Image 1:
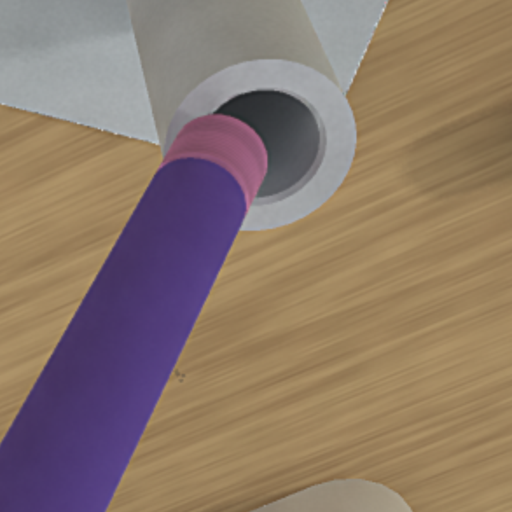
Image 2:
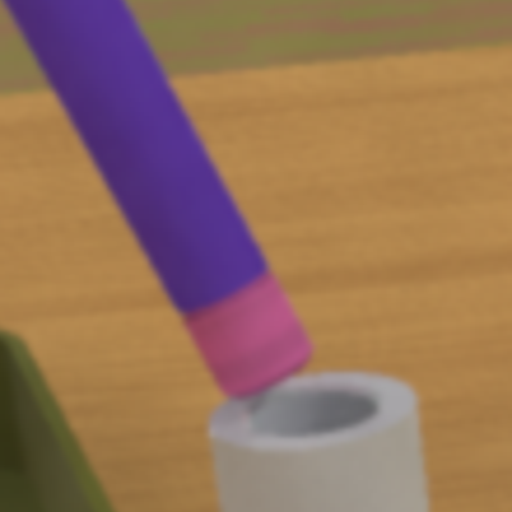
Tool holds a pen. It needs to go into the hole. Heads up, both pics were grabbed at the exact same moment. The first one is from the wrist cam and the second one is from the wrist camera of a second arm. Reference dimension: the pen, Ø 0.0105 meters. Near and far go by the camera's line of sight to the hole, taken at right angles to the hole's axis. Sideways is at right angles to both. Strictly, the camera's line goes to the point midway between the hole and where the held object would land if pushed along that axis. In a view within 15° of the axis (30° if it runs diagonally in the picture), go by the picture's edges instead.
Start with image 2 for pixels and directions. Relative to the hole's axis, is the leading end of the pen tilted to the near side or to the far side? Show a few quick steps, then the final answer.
If it were straight, the pen would be seen about 70° from end-on
It's seen about 78° from end-on
Its rear end leans 78 - 70 = 8° to the far side, so its leading end points to the near side
So: Near side
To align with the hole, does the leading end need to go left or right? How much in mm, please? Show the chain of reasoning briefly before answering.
Leading end at (272, 378), hole at (312, 409)
Gap along the axis ≈ 2.9 mm
Pushed straight in, it lands at (275, 404)
Its miss has a component of 35.9 px left
Scale that way ≈ 9.85 px/mm
Offset = 35.9 / 9.85 = 3.6 mm
So: 3.6 mm right
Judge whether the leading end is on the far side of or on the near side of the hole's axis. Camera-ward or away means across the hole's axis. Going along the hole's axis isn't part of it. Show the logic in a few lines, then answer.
Image 2: leading end at (272, 378), hole at (312, 409)
Image 1: leading end at (222, 153), hole at (259, 147)
Let g be the gap along the axis, d the offset away from image 2's camera, and s the offset to the right in image 2
s ≈ -3.6 mm
In image 2 it looks 3.8 mm out along the axis: 0.93 g + 0.36 d = 3.8
In image 1 it looks -0.8 mm out along the axis: 0.47 g - 0.87 d - 0.11 s = -0.8
Solving: g = 2.9 mm, d = 3.0 mm
So: Far side
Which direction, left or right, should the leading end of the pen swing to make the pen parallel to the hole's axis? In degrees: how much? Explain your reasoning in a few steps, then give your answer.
Leading end at (272, 378)
30 mm back along its center line: (131, 123)
If it were straight, that would be at (236, 100)
The difference has a component of 107.5 px left
At about 10.21 px/mm, that's 107.5 / 10.21 = 10.5 mm
Its rear end leans asin(10.5 / 30) = 20° that way, so its leading end points right
So: 20 degrees left
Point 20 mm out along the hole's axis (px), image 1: (290, 236)
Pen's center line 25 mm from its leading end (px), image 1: (158, 273)
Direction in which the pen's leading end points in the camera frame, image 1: [0.39, -0.55, 0.74]
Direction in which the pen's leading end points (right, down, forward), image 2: [0.41, 0.87, 0.27]
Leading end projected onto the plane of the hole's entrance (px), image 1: (218, 141)
